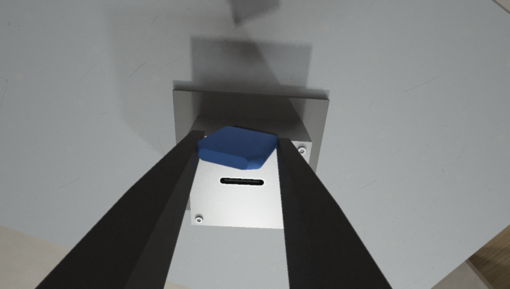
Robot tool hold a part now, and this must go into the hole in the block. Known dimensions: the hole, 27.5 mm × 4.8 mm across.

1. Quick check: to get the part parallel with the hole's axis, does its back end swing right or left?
Right

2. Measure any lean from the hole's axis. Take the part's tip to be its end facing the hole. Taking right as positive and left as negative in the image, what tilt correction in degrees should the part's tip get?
-18°

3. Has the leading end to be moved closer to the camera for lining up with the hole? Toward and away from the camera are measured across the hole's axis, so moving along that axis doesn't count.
No

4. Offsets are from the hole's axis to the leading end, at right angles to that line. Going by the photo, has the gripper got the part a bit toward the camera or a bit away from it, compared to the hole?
A bit toward the camera, 35 mm.

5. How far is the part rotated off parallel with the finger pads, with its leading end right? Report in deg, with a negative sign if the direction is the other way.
18

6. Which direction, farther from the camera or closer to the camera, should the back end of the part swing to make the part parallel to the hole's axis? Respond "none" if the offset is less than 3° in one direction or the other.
Farther

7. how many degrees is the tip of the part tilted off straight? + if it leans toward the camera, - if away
-9°

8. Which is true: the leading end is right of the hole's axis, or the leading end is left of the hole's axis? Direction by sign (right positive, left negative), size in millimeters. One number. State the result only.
7

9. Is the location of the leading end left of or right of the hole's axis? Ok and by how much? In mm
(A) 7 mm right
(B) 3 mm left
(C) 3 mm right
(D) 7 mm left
A

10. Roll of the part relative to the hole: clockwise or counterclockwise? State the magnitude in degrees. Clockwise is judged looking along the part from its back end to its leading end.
2° clockwise
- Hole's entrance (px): (242, 181)
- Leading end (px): (255, 132)
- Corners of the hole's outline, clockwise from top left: (220, 177), (264, 179), (263, 185), (220, 183)
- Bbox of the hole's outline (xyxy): [220, 177, 264, 185]
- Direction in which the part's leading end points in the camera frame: [0.29, -0.28, 0.92]
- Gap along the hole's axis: 6 mm
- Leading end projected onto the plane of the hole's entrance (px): (255, 128)
